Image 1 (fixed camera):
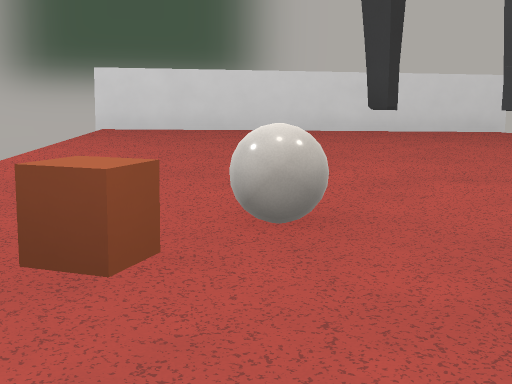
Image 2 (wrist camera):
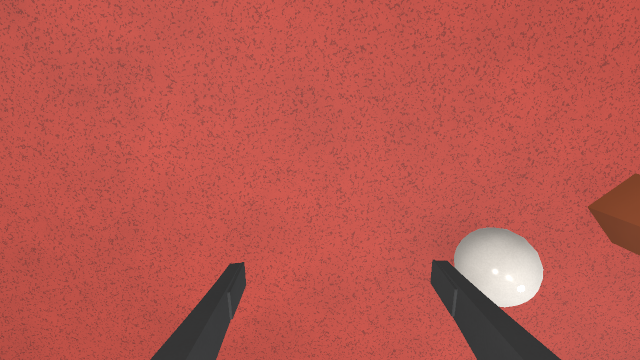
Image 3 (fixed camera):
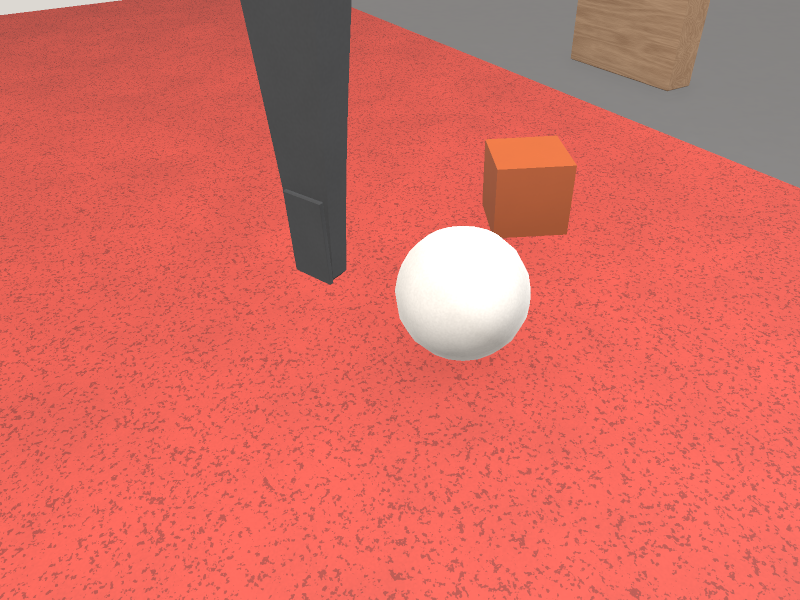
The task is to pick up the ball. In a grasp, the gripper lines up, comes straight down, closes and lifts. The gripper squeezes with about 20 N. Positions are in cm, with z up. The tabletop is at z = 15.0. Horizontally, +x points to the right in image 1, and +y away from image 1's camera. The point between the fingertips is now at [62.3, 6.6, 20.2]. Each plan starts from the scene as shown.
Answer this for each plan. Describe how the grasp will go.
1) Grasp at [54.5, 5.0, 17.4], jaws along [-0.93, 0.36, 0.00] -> A finger catches its edge, and pushes it aside.
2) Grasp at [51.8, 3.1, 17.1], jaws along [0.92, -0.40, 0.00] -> It's held firmly, and lifts cleanly.
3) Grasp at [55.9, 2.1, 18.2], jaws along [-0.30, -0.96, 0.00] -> The fingers miss it, and close on air.
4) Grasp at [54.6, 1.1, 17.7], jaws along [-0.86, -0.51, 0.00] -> It slips out as the fingers close.
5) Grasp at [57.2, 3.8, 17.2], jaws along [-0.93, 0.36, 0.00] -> A finger hits the ball on the way in.
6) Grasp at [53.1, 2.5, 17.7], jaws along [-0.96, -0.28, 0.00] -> It's held firmly, and lifts cleanly.
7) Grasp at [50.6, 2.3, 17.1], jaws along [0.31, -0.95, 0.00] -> A finger catches its edge, and pushes it aside.
